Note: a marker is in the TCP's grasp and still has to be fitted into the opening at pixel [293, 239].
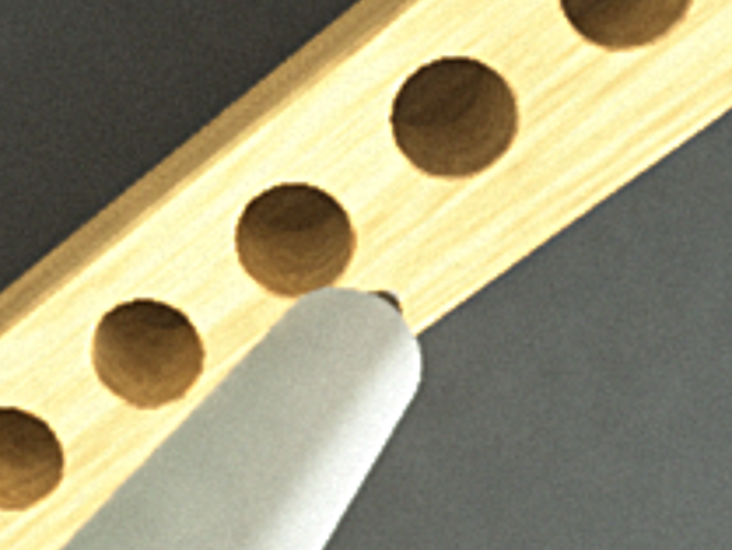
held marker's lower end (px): [392, 294]
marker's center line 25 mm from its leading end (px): [350, 349]
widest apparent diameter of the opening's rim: 120 px
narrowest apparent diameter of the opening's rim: 113 px
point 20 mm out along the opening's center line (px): [293, 272]
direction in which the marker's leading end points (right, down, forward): [0.42, -0.25, 0.87]
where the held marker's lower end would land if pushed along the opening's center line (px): [378, 229]
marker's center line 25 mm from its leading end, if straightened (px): [405, 352]
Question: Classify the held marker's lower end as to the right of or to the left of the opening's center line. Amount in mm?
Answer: 13.4 mm right
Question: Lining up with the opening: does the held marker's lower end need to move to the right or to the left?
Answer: left
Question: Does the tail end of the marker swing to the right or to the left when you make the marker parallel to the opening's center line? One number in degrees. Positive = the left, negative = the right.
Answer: -15
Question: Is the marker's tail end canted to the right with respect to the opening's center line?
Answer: no
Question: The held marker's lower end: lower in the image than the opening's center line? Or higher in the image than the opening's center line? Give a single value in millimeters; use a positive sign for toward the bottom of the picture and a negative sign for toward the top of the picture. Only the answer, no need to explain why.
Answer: -2.4
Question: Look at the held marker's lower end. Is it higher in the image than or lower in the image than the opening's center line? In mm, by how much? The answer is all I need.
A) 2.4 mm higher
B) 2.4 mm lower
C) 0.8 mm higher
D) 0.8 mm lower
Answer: A
